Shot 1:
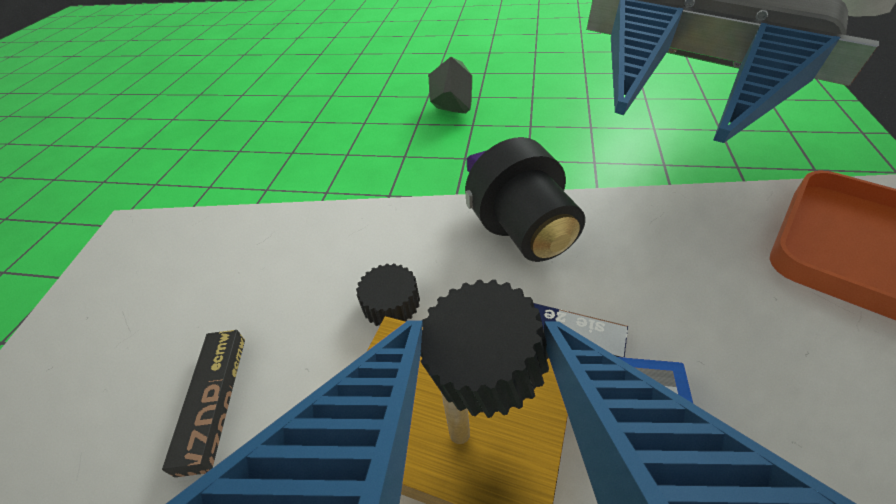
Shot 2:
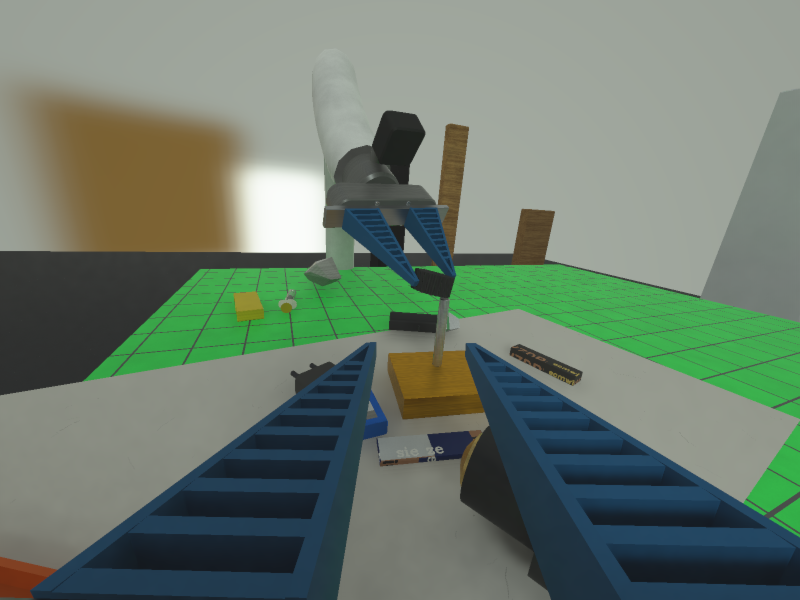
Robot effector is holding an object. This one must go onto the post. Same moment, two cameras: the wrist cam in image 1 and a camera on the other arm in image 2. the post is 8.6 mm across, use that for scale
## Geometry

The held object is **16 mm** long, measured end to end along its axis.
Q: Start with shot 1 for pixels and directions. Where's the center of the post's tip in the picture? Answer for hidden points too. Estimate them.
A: (448, 355)
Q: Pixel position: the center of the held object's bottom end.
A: (490, 359)
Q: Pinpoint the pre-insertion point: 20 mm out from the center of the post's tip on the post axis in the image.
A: (442, 318)
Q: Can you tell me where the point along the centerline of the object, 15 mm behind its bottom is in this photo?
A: (478, 332)
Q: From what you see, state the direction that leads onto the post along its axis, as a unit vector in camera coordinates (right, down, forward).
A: [0.08, 0.68, 0.73]
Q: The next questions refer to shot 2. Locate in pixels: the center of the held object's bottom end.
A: (429, 291)
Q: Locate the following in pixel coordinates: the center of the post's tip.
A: (444, 298)
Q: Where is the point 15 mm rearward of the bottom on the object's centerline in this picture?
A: (434, 274)
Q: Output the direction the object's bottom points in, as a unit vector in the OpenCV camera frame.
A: [-0.25, 0.95, 0.18]
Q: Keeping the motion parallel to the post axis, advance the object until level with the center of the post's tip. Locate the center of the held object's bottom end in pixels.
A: (429, 298)
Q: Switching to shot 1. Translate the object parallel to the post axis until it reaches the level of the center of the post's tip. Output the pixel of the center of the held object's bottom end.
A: (490, 369)
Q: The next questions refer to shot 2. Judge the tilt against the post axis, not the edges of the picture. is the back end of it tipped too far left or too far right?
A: right
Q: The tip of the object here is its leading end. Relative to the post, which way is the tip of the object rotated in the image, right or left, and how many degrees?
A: Left, 9.3 degrees
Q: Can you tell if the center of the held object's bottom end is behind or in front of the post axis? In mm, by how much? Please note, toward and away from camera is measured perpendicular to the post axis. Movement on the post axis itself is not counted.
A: In front, 4.2 mm
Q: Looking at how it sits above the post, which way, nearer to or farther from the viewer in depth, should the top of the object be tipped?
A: Toward the viewer
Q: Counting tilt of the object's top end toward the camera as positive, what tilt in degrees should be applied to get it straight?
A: 7.9°
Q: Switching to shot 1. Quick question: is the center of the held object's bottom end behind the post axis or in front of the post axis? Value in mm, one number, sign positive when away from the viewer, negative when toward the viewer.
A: -5.5
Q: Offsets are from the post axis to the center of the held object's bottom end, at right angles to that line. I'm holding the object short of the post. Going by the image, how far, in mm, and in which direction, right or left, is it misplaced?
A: 12.4 mm, right
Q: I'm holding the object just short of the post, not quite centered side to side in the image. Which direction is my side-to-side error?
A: Rightward.
